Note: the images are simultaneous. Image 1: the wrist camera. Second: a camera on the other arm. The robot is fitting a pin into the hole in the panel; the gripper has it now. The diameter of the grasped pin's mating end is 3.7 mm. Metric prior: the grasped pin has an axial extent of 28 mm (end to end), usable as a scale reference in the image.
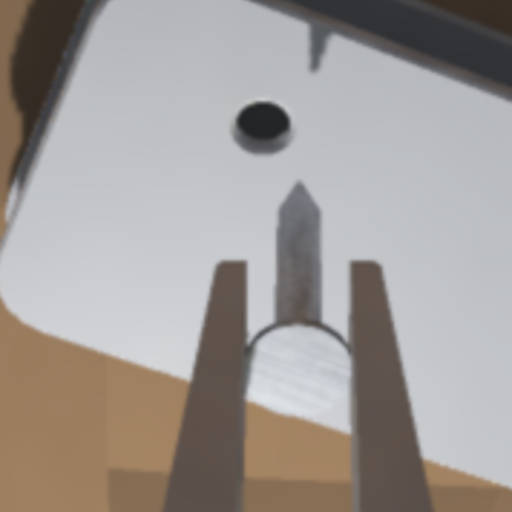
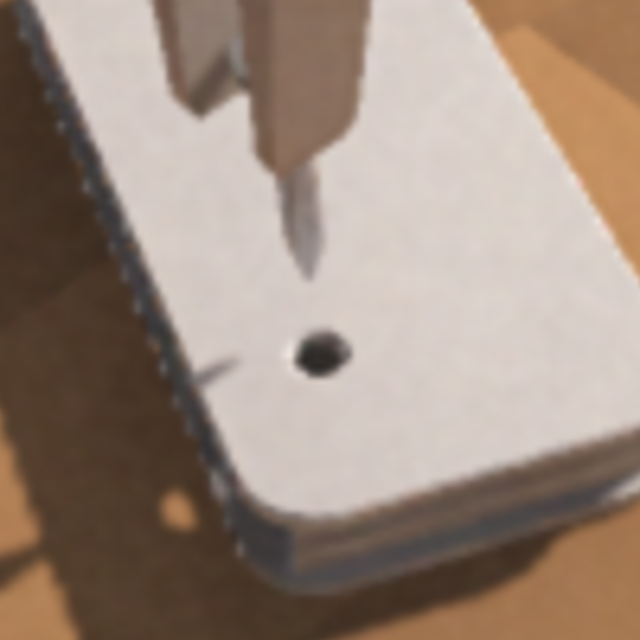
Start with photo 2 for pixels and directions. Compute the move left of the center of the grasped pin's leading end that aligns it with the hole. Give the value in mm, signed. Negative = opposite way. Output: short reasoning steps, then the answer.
Leading end at (310, 279), hole at (318, 353)
Gap along the axis ≈ 5.4 mm
Pushed straight in, it lands at (312, 320)
Its miss has a component of 5.2 px left
Scale that way ≈ 11.33 px/mm
Offset = 5.2 / 11.33 = 0.5 mm
So: -0.5

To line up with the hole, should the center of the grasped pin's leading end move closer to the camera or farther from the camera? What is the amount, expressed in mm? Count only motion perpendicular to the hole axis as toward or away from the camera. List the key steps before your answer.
Photo 2: leading end at (310, 279), hole at (318, 353)
Photo 1: leading end at (299, 183), hole at (263, 127)
Let g be the gap along the axis, d the offset away from photo 2's camera, and s the offset to the right in photo 2
s ≈ -0.5 mm
In photo 2 it looks 6.4 mm out along the axis: 0.66 g + 0.75 d = 6.4
In photo 1 it looks 3.3 mm across the axis (right is positive): 0.77 d - 0.64 s = 3.3
Solving: g = 5.3 mm, d = 3.9 mm
So: 3.9 mm closer

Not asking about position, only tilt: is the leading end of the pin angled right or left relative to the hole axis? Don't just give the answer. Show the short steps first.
Leading end at (310, 279)
10 mm back along its center line: (300, 204)
If it were straight, that would be at (308, 198)
The difference has a component of 7.7 px left
At about 11.93 px/mm, that's 7.7 / 11.93 = 0.6 mm
Its rear end leans asin(0.6 / 10) = 3° that way, so its leading end points right
So: right

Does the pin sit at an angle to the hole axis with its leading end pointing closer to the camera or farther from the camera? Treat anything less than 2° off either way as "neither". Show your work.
Leading end at (310, 279)
10 mm back along its center line: (300, 204)
If it were straight, that would be at (308, 198)
The difference has a component of 5.1 px closer to the camera
At about 8.49 px/mm, that's 5.1 / 8.49 = 0.6 mm
Its rear end leans asin(0.6 / 10) = 3° that way, so its leading end points farther from the camera
So: farther
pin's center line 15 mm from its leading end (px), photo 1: (298, 276)
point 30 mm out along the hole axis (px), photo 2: (310, 101)
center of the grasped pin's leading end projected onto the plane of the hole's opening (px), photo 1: (299, 148)
